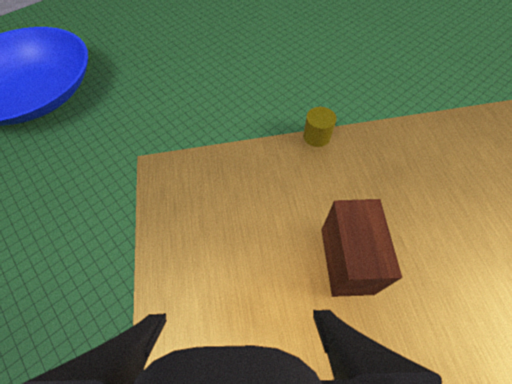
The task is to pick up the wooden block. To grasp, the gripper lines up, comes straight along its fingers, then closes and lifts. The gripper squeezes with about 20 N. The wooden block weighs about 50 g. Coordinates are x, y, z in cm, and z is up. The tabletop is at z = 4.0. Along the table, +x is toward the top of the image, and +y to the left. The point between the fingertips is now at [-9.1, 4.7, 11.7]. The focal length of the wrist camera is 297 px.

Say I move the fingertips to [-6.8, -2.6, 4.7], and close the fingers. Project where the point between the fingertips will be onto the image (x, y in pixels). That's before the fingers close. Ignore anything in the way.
[349, 295]

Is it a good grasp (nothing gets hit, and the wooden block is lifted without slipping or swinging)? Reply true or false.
false
